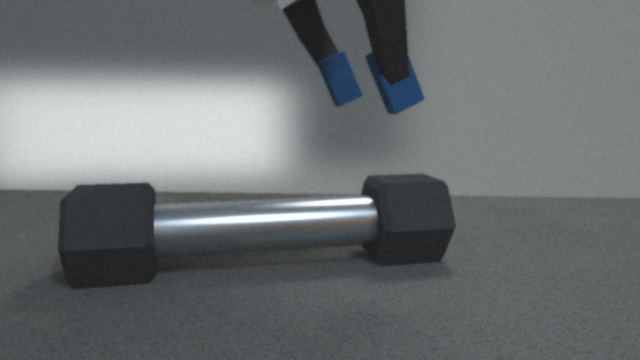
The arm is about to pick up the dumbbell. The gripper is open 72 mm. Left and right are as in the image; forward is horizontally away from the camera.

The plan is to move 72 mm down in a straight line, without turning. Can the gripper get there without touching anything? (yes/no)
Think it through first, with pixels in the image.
Path of the gripper's tip: (373, 103) to (370, 240)
Height above the table: 76 mm to 3 mm
After 44 mm, a finger hits the dumbbell at (388, 207).
Answer: no
